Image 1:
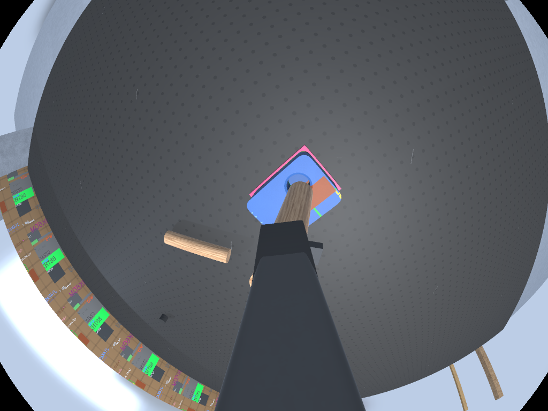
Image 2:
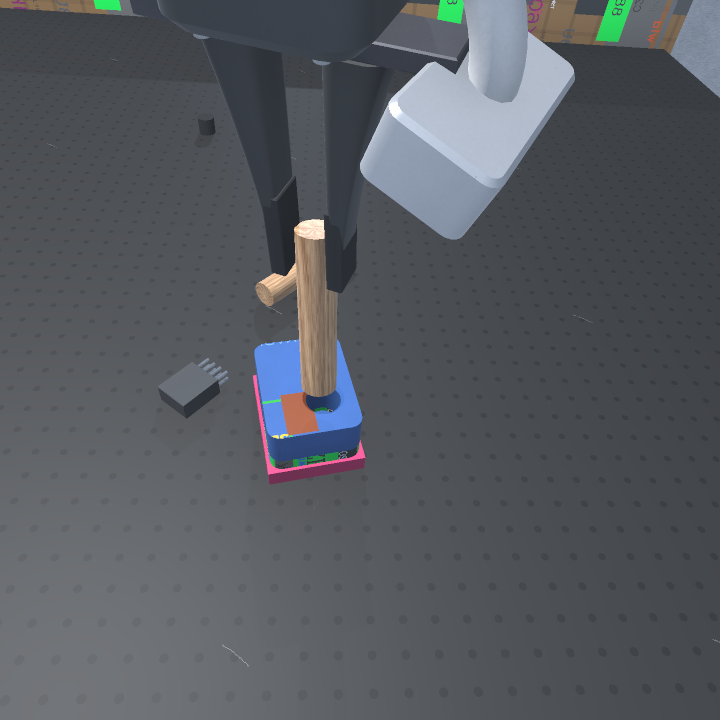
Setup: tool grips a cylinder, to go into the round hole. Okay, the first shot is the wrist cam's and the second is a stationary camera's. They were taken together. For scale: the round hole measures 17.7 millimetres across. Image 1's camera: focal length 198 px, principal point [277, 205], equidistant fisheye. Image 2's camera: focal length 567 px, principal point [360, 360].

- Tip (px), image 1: [300, 193]
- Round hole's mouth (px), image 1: [298, 186]
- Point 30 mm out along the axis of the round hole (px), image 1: [297, 200]
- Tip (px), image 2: [319, 384]
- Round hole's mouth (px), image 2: [323, 397]
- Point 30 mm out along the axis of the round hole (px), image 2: [324, 355]
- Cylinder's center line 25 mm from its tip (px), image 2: [318, 343]
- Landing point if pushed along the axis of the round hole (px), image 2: [318, 398]
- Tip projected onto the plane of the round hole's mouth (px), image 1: [300, 188]
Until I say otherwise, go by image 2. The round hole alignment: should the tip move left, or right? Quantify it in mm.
2.3 mm right
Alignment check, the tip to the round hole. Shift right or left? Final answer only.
Right
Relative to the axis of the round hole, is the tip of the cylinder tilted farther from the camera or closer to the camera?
Closer
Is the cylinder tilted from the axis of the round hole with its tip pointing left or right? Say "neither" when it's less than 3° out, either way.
neither
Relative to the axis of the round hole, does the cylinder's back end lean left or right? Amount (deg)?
2° left
